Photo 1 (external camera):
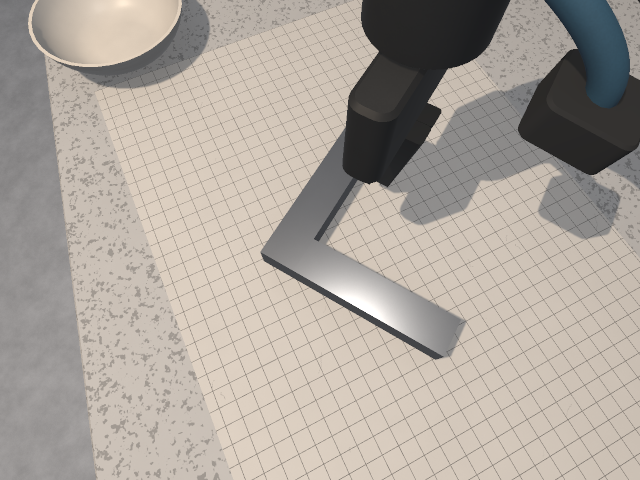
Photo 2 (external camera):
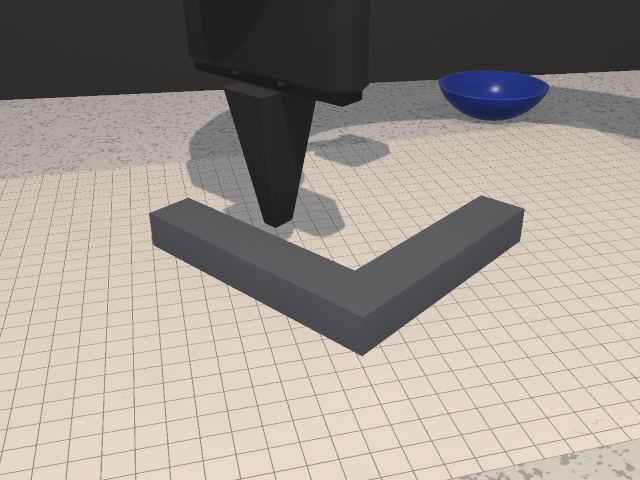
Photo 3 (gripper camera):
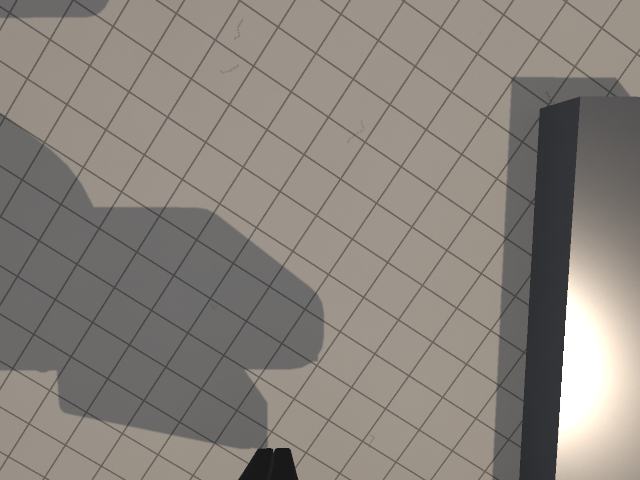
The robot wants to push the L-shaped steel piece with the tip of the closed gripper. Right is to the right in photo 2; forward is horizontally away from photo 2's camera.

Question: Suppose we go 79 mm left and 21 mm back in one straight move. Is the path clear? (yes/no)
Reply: no
